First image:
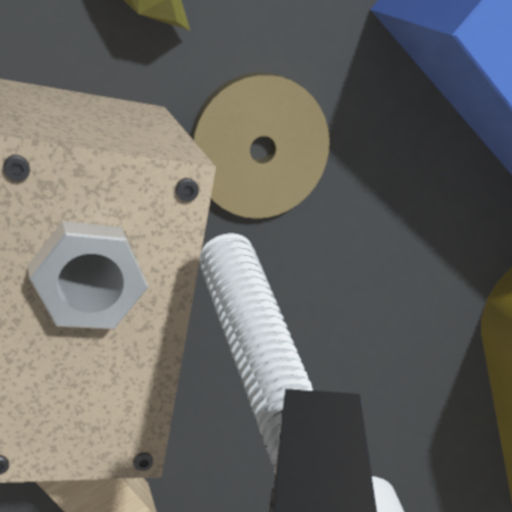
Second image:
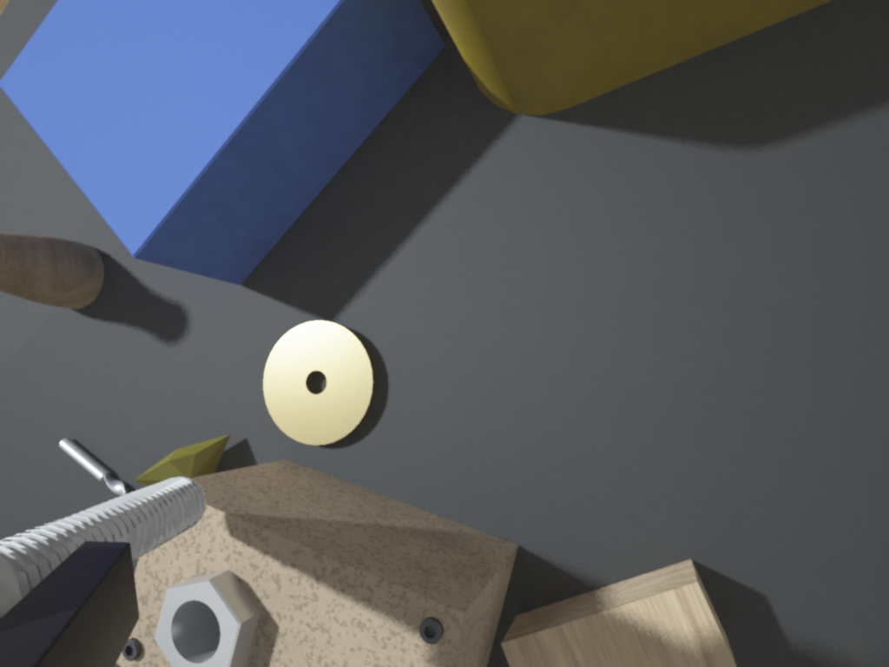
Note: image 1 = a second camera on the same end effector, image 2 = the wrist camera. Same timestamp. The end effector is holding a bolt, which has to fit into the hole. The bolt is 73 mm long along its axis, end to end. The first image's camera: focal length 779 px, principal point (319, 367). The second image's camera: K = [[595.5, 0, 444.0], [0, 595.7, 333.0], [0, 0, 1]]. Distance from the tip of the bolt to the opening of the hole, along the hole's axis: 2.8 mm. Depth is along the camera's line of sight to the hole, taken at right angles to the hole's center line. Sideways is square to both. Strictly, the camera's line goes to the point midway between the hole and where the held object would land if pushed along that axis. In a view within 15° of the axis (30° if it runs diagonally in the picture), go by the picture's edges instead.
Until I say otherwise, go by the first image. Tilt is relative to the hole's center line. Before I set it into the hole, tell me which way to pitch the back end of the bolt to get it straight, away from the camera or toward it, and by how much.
Toward the camera by 17°
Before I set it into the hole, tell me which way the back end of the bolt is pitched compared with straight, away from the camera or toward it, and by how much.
Away from the camera by 17°
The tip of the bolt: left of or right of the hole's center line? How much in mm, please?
Right, 28 mm
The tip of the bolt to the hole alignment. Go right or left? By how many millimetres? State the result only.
Left, 28 mm
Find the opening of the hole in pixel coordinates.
(91, 283)
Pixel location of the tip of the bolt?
(225, 254)
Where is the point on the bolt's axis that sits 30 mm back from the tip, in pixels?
(266, 357)
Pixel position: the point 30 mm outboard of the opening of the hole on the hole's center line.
(112, 353)
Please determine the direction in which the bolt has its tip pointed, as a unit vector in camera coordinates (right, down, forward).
[-0.33, -0.74, 0.59]
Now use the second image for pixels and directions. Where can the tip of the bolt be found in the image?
(181, 502)
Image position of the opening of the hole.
(195, 631)
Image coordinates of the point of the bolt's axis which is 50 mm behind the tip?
(20, 577)
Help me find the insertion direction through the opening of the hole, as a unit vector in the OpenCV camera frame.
[0.31, 0.09, 0.95]
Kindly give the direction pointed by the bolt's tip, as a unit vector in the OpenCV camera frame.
[0.00, 0.08, 1.00]
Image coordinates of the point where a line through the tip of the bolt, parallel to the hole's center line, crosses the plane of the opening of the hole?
(190, 500)
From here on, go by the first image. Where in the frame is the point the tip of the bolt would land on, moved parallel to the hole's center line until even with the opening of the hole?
(222, 249)
